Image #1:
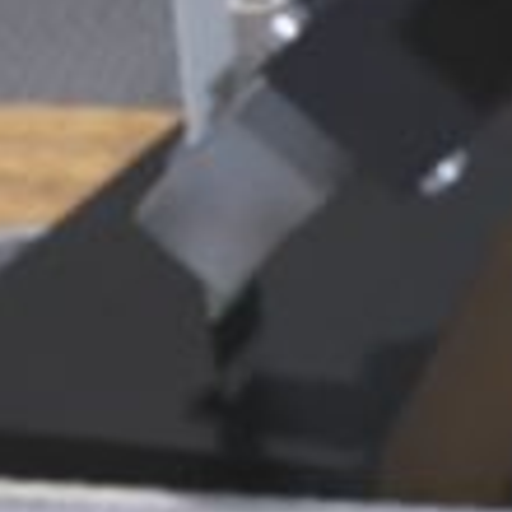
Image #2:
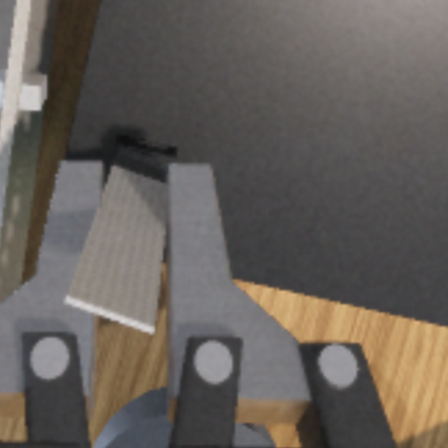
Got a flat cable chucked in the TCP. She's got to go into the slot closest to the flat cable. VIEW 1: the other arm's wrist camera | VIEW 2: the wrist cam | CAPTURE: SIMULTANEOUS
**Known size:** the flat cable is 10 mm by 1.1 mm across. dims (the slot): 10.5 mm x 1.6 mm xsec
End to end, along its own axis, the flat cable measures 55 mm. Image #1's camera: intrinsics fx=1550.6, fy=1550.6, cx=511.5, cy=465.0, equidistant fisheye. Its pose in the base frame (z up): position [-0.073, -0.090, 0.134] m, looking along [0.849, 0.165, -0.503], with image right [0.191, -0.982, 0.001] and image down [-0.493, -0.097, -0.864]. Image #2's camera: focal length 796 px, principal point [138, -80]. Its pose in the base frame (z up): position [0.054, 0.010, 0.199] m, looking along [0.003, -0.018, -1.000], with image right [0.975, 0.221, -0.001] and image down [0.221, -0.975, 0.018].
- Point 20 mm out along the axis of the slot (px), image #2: [148, 186]
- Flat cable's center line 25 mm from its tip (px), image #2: [133, 211]
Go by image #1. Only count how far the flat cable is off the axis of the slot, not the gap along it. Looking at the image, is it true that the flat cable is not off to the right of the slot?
No
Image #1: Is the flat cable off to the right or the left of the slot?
It's off to the right.
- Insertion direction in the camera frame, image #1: [0.00, 0.86, 0.50]
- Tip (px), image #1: [243, 378]
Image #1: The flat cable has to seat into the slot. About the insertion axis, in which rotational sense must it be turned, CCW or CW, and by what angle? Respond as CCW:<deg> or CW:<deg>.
CCW:5
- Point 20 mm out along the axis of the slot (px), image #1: [211, 212]
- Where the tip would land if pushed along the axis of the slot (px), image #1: [244, 386]
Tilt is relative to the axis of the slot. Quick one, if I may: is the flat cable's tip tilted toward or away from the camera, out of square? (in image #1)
Away
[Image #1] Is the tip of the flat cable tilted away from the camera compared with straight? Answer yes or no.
yes
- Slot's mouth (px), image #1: [227, 386]
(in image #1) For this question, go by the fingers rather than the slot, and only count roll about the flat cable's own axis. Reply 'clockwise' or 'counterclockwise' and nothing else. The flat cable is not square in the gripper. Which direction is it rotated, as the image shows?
clockwise
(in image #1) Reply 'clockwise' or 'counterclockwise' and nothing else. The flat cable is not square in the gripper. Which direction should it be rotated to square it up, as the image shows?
counterclockwise
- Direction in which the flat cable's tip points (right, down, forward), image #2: [0.08, -0.01, 1.00]
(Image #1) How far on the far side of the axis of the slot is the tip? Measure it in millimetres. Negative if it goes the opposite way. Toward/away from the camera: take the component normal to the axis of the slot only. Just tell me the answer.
-0.6
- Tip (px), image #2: [145, 158]
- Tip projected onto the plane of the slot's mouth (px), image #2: [145, 157]
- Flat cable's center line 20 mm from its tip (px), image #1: [224, 209]
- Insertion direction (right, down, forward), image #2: [0.00, -0.02, 1.00]
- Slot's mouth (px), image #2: [146, 146]
